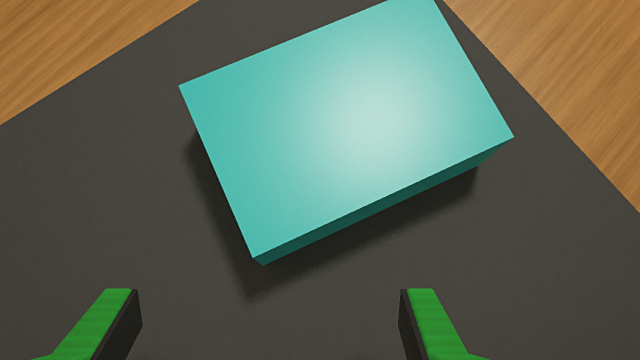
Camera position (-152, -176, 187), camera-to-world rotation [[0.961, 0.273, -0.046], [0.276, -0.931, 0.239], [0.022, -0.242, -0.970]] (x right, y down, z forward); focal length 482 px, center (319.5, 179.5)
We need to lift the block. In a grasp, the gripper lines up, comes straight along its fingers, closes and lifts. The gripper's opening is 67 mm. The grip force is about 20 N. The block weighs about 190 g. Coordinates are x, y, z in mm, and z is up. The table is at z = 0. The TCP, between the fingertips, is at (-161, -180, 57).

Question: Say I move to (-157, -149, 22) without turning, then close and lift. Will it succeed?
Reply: No.
